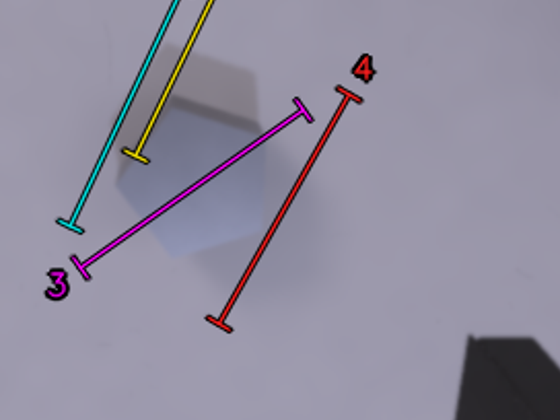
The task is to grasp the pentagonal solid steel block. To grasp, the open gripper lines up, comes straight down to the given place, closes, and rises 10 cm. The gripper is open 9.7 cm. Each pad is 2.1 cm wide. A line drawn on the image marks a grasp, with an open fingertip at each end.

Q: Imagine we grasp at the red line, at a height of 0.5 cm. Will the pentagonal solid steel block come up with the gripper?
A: No
